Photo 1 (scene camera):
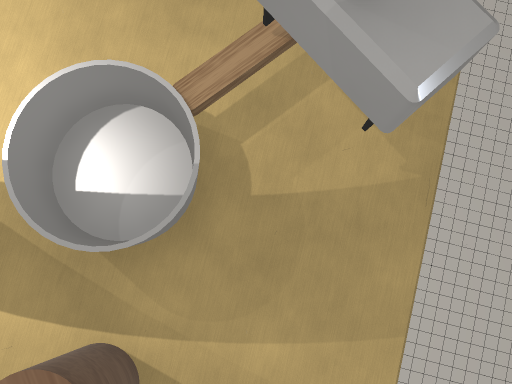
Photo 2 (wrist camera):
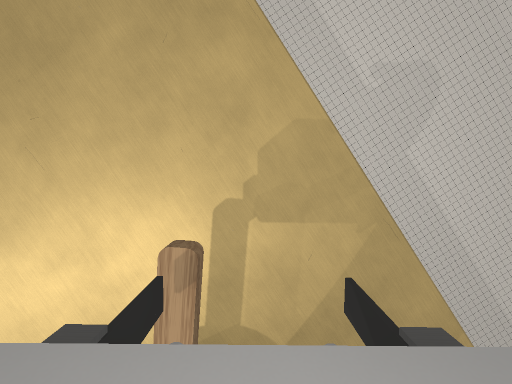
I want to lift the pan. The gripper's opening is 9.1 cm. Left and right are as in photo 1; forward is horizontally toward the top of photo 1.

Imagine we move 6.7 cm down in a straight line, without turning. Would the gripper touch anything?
Yes.
